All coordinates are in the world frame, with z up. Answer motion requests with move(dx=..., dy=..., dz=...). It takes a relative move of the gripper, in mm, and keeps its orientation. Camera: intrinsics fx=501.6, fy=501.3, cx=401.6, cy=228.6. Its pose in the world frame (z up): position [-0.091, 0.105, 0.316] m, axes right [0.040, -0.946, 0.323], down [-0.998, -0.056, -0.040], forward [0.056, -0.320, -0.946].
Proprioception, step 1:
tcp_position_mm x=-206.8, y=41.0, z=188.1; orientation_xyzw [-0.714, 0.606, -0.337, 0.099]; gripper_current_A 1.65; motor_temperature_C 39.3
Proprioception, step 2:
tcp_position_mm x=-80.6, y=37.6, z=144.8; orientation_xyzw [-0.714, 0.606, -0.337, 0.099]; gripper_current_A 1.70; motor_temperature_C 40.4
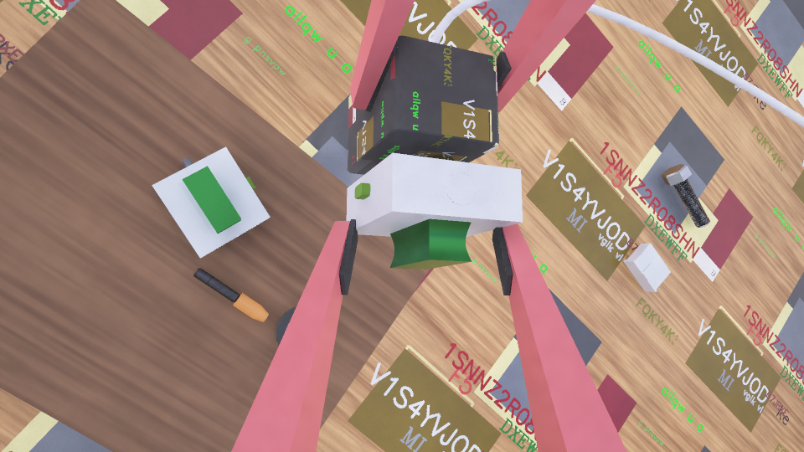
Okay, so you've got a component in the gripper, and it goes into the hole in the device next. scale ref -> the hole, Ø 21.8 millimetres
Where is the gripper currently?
x=-80.6, y=37.6, z=144.8

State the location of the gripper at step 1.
x=-206.8, y=41.0, z=188.1
